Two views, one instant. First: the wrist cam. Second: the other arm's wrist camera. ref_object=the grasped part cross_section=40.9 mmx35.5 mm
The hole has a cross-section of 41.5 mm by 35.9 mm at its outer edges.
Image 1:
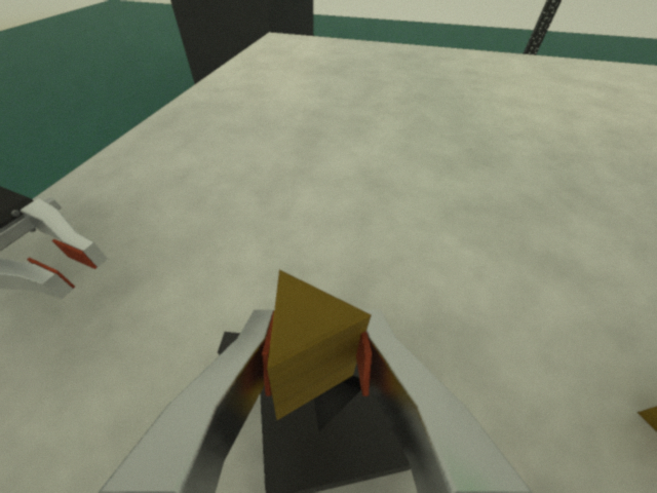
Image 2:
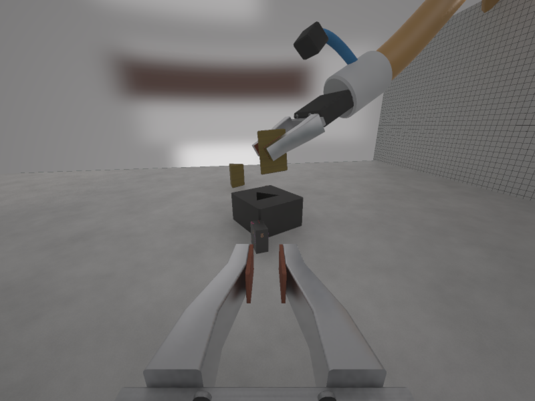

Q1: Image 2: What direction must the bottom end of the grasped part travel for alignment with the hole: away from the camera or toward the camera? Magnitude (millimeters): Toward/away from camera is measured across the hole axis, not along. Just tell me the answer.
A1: 11 mm away

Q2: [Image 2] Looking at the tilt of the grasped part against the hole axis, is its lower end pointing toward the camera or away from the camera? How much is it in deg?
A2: 1° toward

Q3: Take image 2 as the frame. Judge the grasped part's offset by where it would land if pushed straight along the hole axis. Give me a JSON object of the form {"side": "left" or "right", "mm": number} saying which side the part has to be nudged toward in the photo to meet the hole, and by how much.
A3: {"side": "left", "mm": 11}

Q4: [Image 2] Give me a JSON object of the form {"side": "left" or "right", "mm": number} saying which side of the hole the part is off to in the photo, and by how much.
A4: {"side": "right", "mm": 11}

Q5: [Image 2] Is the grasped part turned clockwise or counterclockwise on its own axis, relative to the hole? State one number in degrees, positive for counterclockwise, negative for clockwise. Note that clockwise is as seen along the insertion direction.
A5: -10

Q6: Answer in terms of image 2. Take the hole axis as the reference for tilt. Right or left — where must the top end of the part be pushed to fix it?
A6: It must be pushed to the right.
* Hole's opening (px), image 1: [332, 388]
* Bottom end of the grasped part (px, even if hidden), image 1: [305, 375]
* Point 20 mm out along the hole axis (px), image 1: [333, 377]
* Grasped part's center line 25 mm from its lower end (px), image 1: [305, 352]
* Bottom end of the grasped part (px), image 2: [271, 171]
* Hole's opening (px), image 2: [264, 195]
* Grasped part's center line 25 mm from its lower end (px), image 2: [269, 154]
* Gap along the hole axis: 40 mm
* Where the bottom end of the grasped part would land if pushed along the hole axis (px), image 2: [271, 198]
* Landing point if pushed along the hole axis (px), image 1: [307, 398]

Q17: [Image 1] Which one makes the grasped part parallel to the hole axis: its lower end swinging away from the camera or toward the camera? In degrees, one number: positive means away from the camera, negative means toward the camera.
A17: 3

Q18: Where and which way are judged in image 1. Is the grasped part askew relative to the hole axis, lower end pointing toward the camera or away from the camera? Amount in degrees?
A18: 3° toward
